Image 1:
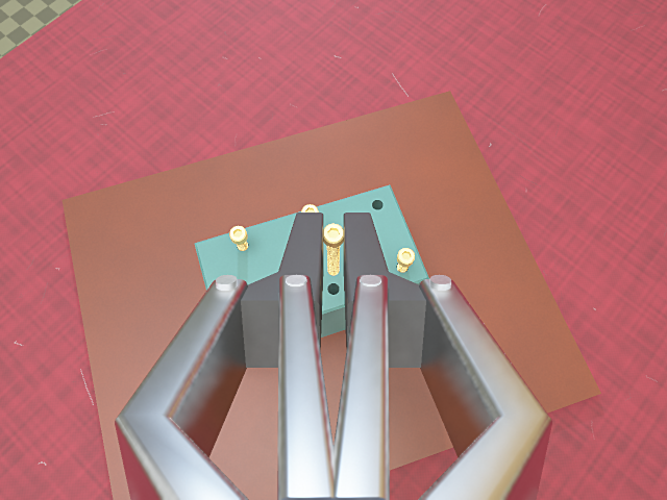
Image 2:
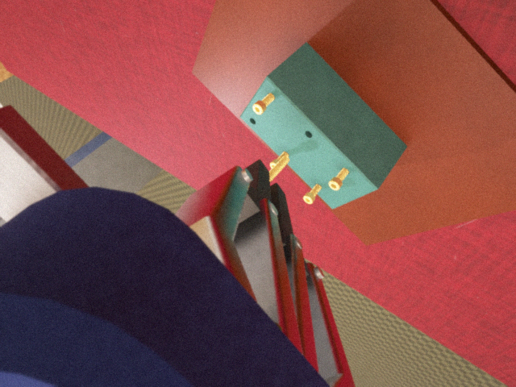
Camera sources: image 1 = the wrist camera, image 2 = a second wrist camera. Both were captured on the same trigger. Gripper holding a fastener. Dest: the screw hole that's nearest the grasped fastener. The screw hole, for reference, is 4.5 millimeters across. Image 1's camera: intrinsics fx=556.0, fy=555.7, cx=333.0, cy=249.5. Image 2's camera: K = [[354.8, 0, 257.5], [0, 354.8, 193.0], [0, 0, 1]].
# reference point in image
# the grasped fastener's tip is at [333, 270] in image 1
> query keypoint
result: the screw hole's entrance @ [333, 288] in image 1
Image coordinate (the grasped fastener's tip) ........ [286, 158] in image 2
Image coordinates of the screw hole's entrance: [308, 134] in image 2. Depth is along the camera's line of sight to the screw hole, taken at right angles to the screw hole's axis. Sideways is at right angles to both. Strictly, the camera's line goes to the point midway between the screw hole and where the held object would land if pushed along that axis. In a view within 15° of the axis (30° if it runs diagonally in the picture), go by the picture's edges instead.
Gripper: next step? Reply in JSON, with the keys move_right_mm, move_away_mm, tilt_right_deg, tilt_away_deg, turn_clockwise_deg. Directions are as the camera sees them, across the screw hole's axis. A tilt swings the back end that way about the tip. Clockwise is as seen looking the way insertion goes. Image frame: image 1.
{"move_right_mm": 0.0, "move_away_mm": 0.0, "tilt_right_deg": 0, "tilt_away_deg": 0, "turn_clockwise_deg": 0}

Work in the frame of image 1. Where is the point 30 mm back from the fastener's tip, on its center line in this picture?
[333, 235]

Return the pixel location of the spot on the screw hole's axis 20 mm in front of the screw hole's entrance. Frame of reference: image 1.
[333, 271]

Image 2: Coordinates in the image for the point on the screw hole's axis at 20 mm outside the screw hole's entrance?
[287, 157]

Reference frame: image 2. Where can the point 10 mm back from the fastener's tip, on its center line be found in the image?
[274, 171]

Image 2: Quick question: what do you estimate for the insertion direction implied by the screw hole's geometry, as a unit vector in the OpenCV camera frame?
[0.60, -0.66, 0.45]

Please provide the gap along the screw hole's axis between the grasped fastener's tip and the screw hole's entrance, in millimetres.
21 mm

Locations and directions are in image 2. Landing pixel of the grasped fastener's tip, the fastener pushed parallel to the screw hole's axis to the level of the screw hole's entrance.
[308, 134]

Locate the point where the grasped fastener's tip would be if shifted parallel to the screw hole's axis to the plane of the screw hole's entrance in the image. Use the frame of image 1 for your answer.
[333, 288]
